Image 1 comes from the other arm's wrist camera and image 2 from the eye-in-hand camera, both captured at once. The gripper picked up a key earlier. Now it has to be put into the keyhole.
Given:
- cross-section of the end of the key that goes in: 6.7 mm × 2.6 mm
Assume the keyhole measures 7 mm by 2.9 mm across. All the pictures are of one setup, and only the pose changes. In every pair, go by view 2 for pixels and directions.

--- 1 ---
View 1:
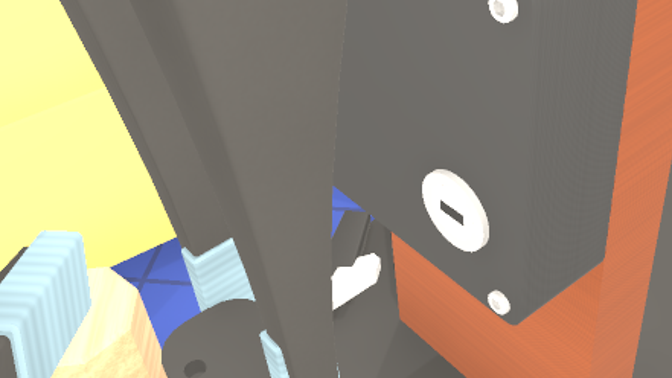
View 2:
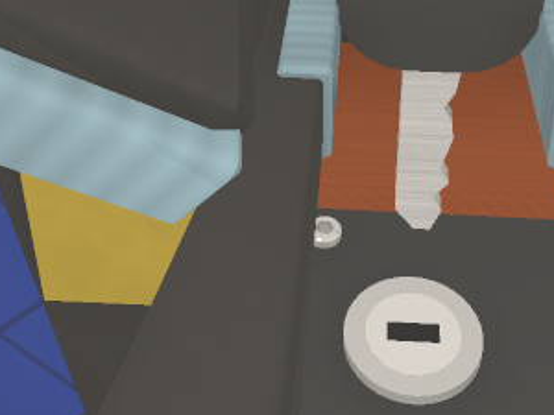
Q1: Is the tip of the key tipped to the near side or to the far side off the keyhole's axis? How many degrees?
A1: 0.0°

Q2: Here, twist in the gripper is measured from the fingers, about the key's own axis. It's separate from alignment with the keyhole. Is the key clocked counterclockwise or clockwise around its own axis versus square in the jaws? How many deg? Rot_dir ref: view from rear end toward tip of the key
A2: 0.0°

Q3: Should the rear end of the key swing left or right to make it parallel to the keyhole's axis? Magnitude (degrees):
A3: 0.0°
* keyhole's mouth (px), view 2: [413, 332]
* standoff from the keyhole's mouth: 19.7 mm

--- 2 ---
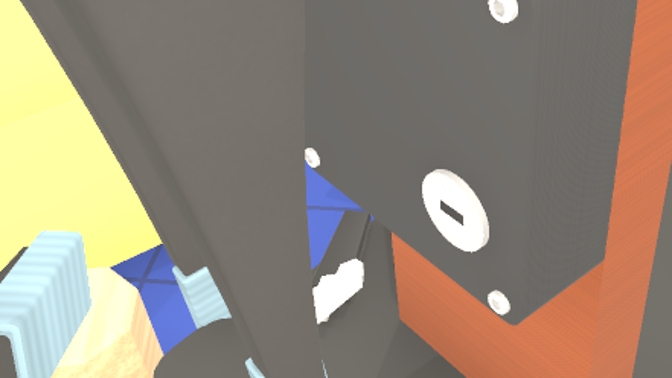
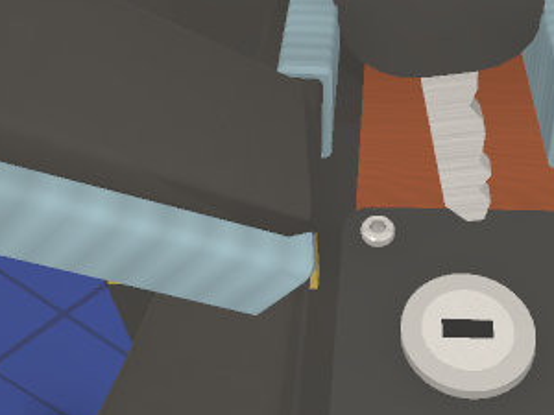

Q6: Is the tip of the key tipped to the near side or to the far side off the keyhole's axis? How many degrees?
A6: 2.3° to the far side

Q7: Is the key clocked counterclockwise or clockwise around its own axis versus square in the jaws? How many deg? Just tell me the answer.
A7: 0.2° counterclockwise

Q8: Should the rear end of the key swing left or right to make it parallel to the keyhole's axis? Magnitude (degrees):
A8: 8.6° right
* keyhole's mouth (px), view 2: [467, 328]
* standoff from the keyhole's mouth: 23.8 mm

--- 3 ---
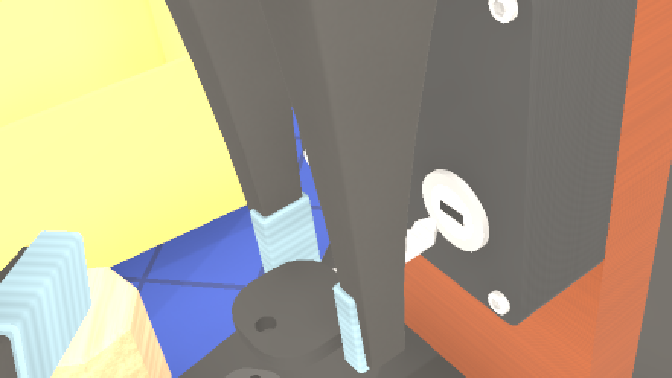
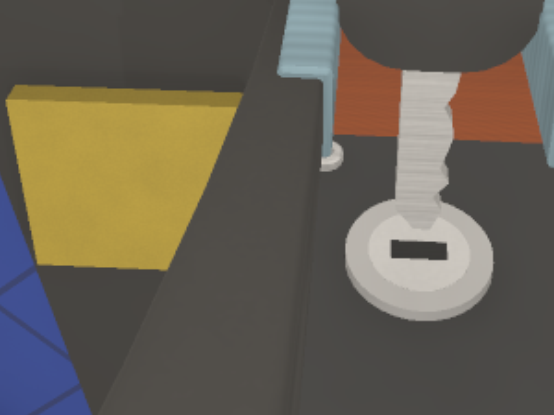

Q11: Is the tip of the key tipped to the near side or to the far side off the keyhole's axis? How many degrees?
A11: 0.0°

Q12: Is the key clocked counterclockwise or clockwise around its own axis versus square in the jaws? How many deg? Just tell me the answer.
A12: 0.0°

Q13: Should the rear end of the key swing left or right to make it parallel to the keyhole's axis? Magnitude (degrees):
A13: 0.0°
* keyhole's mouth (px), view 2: [419, 250]
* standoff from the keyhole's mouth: 4.8 mm

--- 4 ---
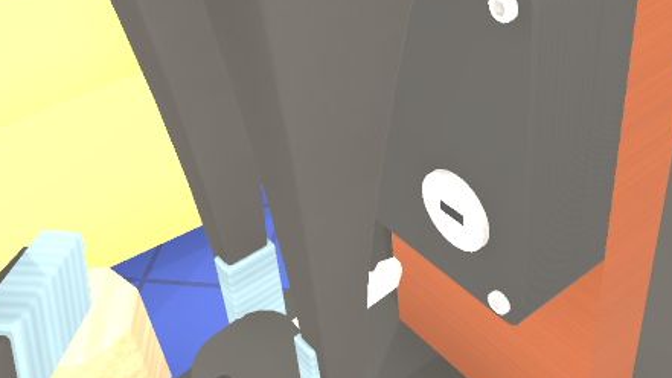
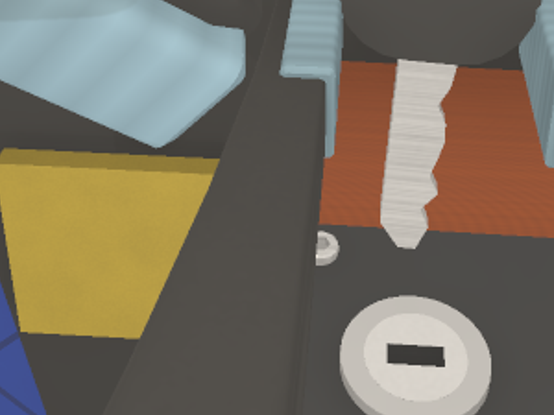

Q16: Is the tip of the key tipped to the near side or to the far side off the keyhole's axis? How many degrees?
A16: 8.6° to the near side

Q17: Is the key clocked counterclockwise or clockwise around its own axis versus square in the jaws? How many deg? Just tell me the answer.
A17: 0.4° counterclockwise

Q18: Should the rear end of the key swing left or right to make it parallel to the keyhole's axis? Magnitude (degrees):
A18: 2.0° left
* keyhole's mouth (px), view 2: [415, 355]
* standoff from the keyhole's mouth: 16.3 mm

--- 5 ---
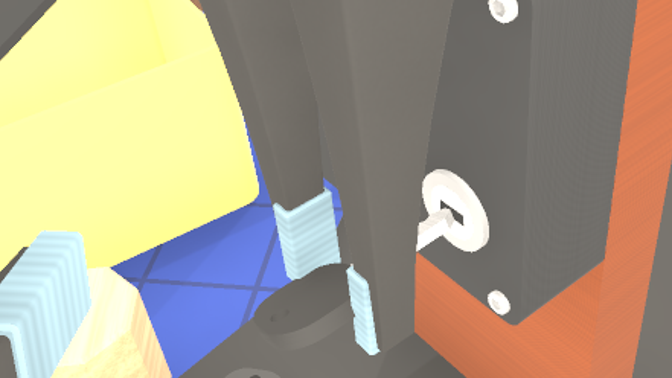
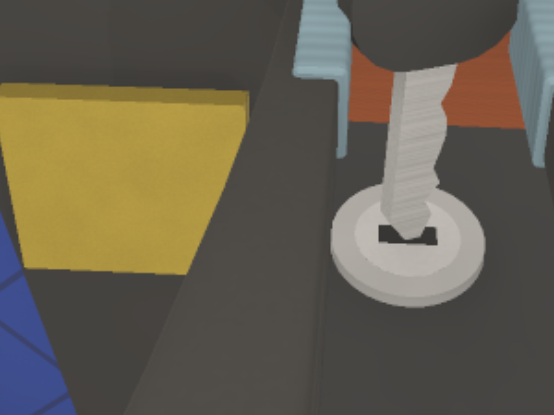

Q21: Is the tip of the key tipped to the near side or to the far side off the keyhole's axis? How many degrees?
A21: 4.5° to the near side

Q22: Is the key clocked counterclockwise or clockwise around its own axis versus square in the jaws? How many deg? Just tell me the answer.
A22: 26.5° counterclockwise

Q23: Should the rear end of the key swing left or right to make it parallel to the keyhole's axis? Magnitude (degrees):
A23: 2.4° left
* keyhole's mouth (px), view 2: [407, 235]
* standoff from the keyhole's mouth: 0.6 mm

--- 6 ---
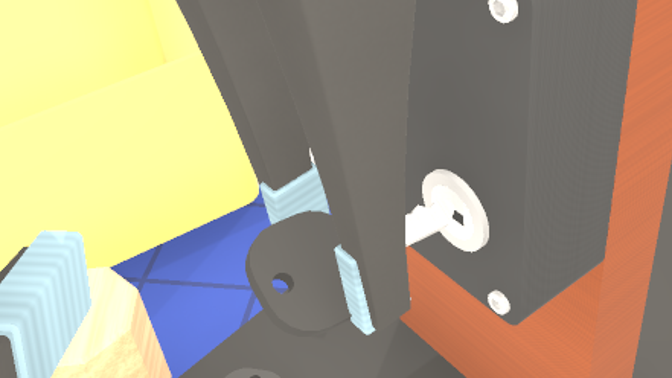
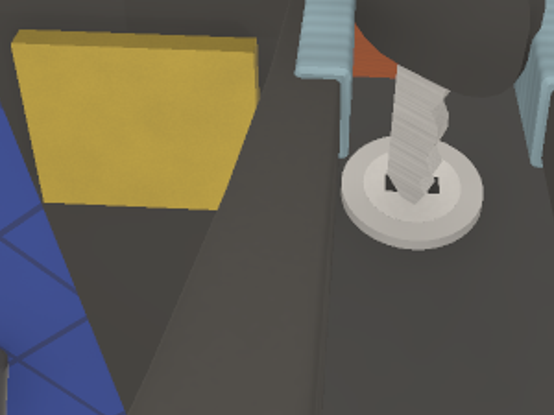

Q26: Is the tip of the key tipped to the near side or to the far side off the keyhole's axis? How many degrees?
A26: 8.0° to the far side

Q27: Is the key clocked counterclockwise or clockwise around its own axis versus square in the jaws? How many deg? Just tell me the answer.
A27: 31.9° clockwise

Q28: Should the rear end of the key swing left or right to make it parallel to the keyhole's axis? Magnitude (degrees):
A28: 1.5° left
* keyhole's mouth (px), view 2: [411, 184]
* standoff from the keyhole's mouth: 0.4 mm
